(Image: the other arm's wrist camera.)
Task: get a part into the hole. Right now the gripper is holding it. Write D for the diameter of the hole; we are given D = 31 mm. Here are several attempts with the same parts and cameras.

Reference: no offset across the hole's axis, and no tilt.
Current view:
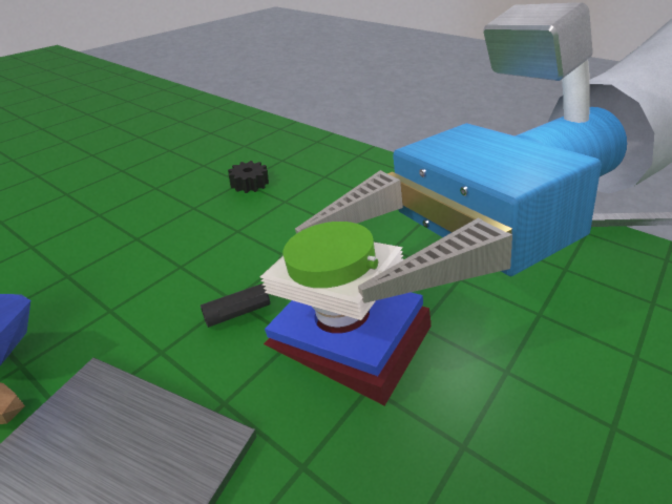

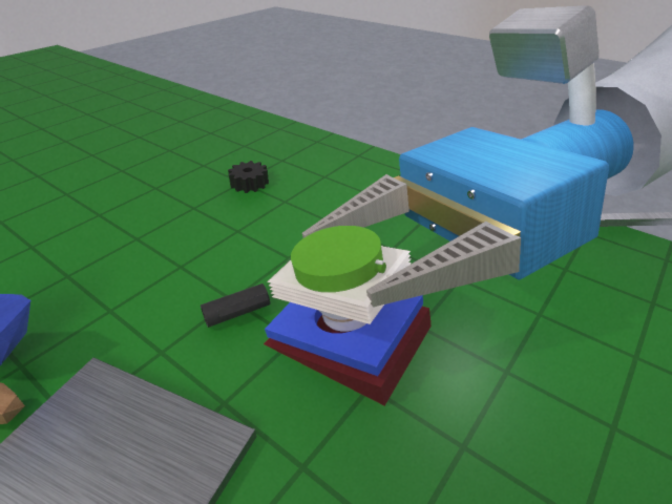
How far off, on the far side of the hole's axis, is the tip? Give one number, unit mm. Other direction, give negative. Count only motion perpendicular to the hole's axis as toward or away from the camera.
-2.1

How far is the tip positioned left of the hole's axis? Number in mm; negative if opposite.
-3.6
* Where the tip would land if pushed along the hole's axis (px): (348, 314)

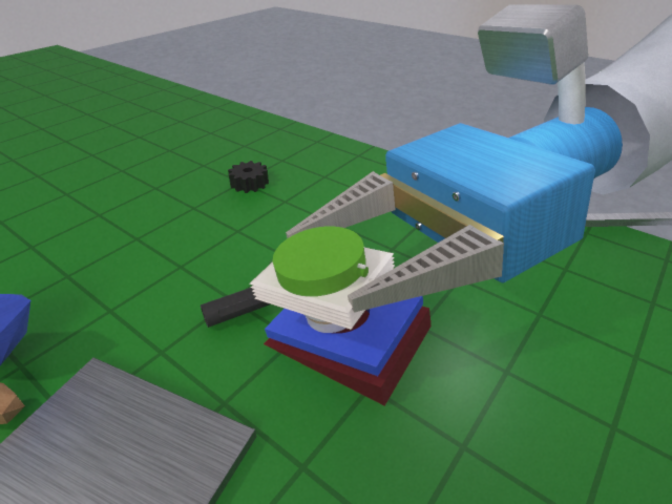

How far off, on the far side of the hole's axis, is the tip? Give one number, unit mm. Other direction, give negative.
-1.9

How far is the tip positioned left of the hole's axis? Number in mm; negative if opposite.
5.4
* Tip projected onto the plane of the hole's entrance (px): (332, 317)
